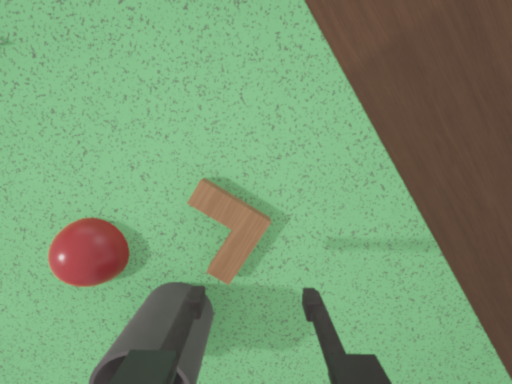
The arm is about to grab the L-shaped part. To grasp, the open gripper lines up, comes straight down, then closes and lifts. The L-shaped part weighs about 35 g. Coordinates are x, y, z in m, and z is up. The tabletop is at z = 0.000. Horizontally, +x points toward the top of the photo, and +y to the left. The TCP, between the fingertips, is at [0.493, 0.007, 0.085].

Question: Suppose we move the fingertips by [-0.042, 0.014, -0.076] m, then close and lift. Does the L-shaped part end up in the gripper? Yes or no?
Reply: No
